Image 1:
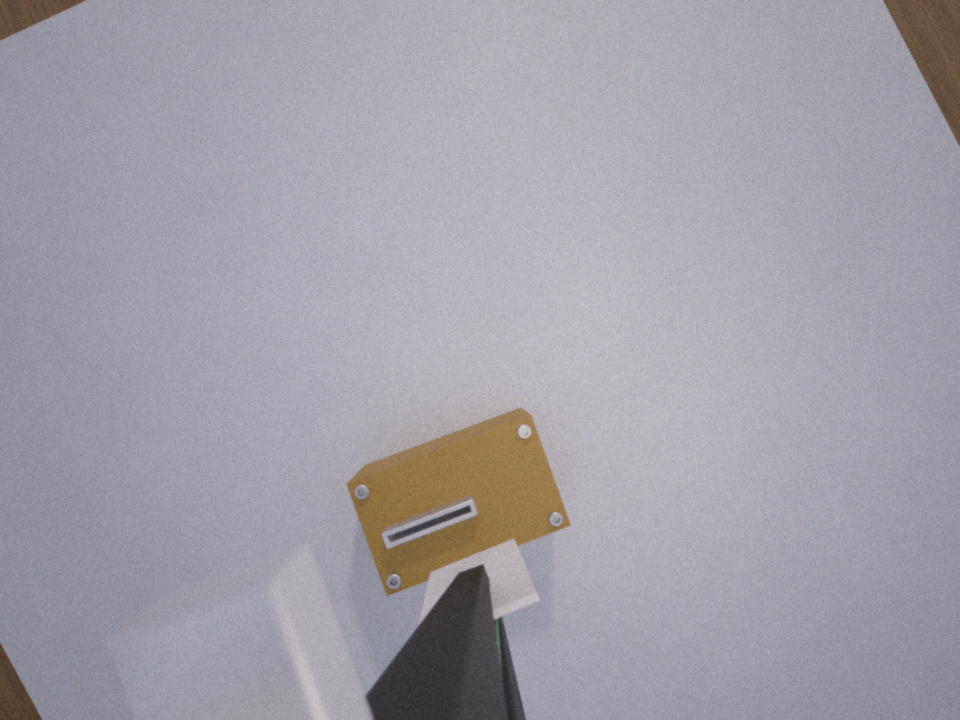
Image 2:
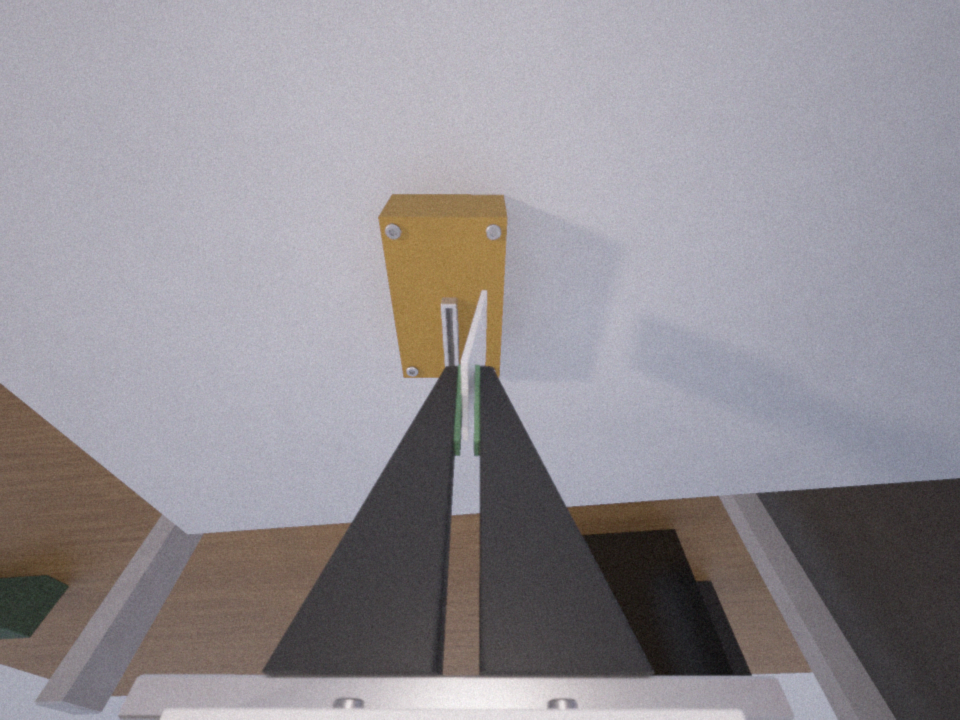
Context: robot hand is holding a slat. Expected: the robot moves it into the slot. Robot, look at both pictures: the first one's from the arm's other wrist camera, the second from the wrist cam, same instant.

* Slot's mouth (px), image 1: [429, 524]
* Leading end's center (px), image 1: [473, 557]
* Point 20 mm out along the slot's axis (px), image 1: [424, 547]
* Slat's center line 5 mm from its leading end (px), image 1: [473, 562]
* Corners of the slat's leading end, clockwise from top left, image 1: [430, 572], [514, 538], [516, 543], [432, 577]
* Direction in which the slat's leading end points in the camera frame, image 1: [-0.04, 0.16, 0.99]
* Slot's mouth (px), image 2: [450, 341]
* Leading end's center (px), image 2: [483, 327]
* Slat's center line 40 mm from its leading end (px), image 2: [469, 385]
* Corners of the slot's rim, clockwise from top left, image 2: [445, 308], [452, 308], [454, 370], [449, 370]
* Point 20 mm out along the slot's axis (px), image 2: [447, 368]
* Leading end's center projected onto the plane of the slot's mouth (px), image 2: [483, 317]
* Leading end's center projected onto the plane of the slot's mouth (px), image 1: [473, 548]
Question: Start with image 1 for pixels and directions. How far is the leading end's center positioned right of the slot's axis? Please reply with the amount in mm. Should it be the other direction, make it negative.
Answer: +18.8
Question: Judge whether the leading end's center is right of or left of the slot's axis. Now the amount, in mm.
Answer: Right, 18.8 mm
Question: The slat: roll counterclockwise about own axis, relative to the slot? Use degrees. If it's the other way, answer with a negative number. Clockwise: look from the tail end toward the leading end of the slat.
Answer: 0
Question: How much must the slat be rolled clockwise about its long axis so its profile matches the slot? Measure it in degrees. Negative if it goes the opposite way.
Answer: 0
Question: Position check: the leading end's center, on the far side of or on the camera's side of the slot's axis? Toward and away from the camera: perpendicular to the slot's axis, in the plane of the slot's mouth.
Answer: Far side
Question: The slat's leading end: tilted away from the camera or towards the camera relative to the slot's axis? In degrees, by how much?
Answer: Away, 8 deg
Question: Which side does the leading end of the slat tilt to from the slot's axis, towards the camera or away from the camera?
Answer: Away
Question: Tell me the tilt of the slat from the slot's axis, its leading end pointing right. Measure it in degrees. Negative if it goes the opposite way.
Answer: +1
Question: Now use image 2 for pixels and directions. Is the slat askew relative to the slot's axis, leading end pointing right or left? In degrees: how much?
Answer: Right, 8 deg
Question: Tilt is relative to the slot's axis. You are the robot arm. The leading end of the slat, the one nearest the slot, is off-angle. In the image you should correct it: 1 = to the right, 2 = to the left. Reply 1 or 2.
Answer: 2
